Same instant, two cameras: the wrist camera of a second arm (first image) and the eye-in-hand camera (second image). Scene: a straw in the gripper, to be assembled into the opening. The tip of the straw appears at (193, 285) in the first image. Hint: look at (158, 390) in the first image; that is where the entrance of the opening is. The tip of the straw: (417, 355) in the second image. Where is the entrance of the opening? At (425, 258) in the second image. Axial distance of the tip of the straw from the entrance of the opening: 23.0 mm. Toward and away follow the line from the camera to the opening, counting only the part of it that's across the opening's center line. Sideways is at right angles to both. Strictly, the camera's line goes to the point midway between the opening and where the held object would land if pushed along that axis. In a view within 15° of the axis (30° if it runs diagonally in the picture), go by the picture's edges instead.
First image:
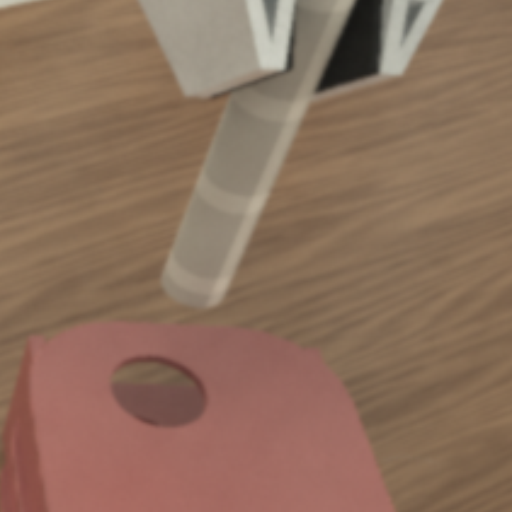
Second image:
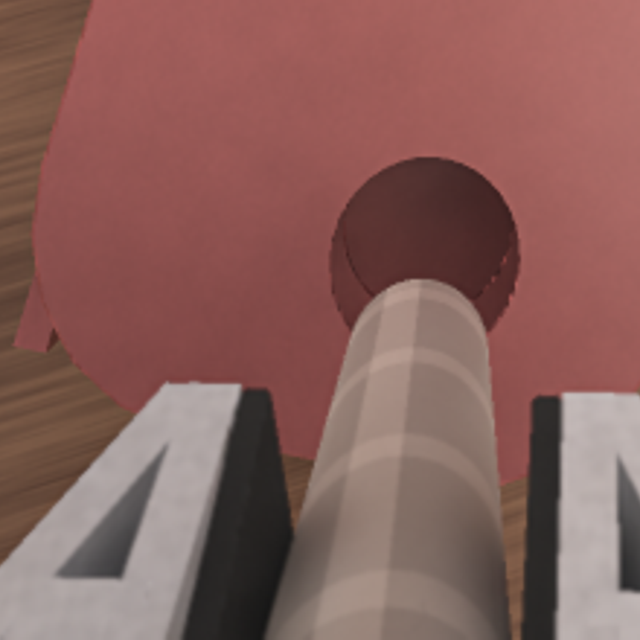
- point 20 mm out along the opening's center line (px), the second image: (418, 314)
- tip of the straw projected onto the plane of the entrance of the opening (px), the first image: (153, 382)
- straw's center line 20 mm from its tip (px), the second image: (408, 448)
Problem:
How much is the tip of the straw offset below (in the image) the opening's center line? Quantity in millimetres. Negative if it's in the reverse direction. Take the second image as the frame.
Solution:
2.1
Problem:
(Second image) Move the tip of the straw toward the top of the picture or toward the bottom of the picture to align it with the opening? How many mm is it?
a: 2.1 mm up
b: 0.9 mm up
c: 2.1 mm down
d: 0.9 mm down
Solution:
a
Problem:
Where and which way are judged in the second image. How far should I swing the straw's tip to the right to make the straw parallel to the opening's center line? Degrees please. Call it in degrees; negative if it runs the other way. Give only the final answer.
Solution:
0
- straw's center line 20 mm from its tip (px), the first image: (233, 185)
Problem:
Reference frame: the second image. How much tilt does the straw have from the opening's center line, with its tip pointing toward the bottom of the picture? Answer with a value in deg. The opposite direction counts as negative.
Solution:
0
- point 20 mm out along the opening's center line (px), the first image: (193, 308)
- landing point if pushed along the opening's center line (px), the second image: (425, 283)
